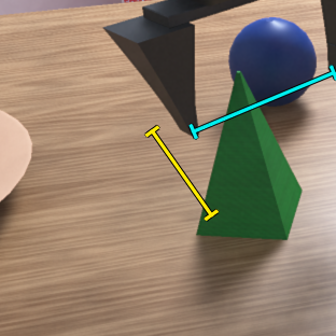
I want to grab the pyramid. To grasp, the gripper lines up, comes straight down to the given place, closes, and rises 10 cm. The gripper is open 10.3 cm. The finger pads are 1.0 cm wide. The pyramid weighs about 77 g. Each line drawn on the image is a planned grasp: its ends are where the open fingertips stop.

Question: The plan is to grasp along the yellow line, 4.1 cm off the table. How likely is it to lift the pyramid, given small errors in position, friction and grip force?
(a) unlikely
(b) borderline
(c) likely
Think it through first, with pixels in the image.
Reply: Open fingertips: (152, 131) and (211, 215)
Way in: clear.
Between the pads: nothing. They close 1.4 cm to the side of it.
Answer: a
